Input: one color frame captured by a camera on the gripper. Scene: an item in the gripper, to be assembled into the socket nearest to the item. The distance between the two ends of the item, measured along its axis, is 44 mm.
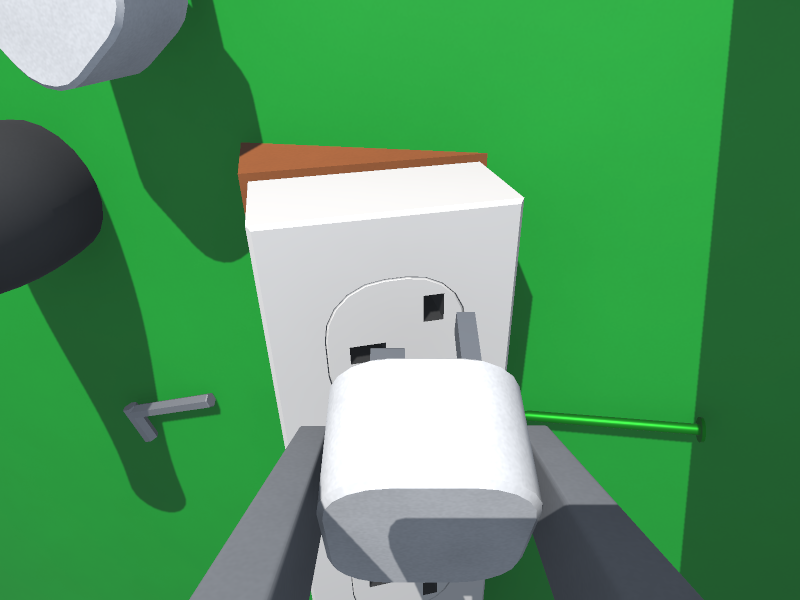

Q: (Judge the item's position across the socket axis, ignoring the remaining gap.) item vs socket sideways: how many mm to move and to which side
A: 5 mm, left

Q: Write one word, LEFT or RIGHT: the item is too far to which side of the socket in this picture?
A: RIGHT

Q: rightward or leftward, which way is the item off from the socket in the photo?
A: rightward

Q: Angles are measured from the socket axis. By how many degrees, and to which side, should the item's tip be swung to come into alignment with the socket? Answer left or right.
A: 16 degrees, left

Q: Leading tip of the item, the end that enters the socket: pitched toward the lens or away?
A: Toward the lens

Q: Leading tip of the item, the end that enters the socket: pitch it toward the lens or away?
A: Away

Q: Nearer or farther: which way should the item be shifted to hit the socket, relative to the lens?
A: Farther

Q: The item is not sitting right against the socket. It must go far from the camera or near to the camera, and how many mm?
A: Far from the camera, by 4 mm.

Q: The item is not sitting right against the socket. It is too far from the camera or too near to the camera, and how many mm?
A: Too near to the camera, by 4 mm.
